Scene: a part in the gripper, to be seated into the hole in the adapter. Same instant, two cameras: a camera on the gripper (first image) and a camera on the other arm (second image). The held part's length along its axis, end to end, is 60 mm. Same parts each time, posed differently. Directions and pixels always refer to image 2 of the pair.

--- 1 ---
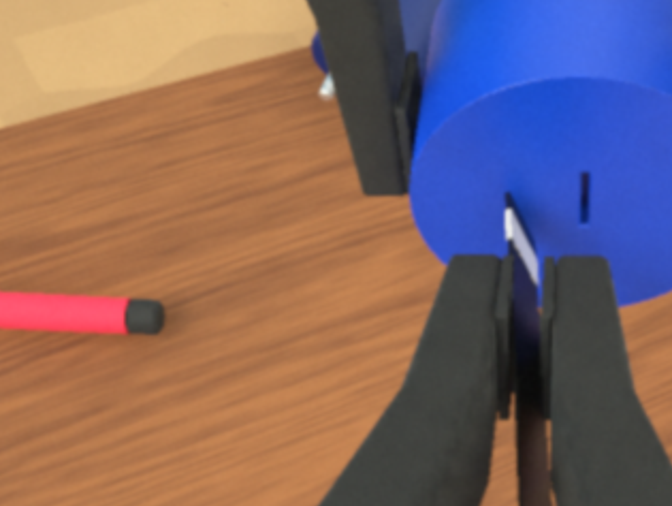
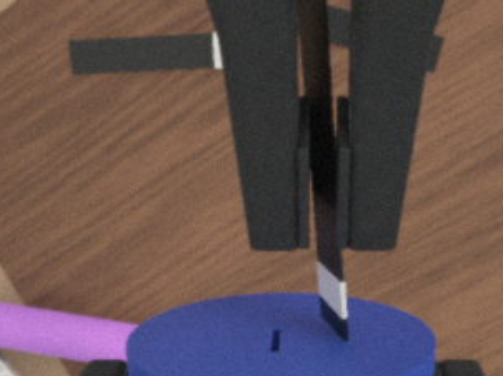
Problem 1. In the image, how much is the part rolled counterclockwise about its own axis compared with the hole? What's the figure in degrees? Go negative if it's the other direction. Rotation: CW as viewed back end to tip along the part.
19

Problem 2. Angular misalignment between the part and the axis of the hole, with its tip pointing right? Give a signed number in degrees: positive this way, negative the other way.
5

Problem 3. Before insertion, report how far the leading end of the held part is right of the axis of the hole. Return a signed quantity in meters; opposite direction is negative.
0.009

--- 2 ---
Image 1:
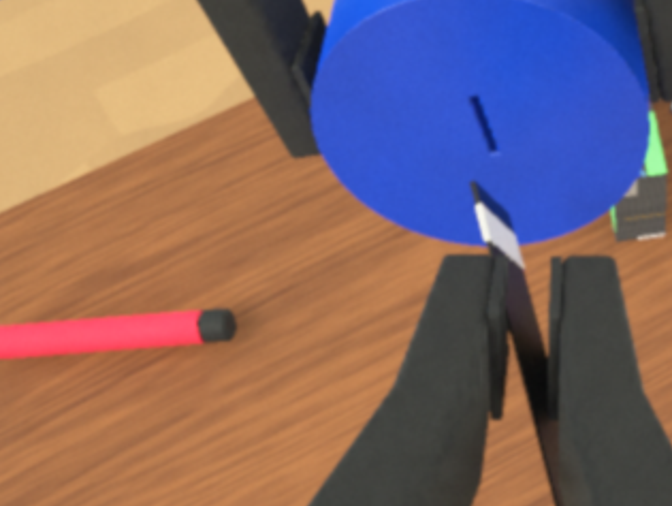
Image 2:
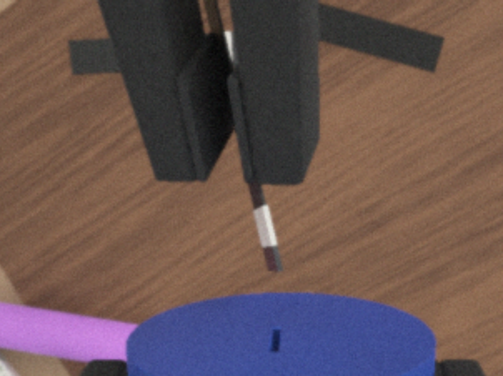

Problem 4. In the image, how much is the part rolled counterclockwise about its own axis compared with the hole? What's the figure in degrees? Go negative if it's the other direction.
14

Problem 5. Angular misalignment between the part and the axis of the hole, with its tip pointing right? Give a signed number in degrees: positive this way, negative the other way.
13

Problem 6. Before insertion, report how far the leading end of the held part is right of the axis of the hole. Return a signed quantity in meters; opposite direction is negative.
0.000
